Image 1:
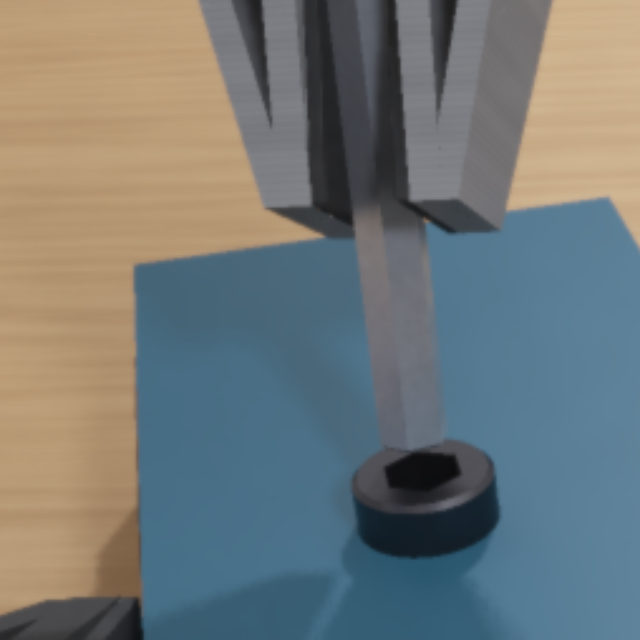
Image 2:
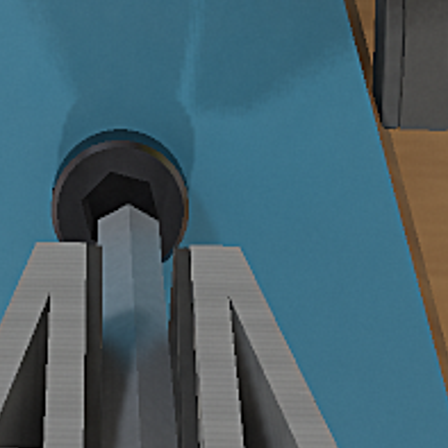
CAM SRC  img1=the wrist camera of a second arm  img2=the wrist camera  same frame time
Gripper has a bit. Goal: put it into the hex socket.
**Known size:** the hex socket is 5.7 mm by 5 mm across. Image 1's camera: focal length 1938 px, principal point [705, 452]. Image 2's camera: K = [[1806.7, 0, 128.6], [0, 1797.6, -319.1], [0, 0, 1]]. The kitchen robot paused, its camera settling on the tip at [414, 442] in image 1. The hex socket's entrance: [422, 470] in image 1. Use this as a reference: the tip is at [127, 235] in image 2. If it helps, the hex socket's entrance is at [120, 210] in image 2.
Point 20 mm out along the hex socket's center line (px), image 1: [385, 194]
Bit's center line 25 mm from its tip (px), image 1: [372, 70]
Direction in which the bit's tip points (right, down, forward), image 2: [-0.02, -0.13, 0.99]
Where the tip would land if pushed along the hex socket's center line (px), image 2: [127, 229]
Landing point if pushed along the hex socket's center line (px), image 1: [417, 461]
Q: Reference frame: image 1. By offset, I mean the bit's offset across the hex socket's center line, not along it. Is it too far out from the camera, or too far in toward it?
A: Too far out from the camera, 1 mm.
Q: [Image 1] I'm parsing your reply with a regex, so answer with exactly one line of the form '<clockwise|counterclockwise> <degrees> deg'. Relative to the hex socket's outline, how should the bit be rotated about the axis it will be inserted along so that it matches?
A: counterclockwise 16.3 deg
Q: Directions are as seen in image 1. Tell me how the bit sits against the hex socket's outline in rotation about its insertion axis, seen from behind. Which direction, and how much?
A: Clockwise, 16.3 degrees
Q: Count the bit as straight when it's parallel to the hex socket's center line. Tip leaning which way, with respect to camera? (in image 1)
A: Toward the camera.
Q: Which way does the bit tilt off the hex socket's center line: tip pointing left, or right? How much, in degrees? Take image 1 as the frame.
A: Left, 1.1°
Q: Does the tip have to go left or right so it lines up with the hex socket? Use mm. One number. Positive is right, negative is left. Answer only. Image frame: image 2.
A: 0
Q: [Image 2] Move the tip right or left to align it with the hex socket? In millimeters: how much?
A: 0 mm
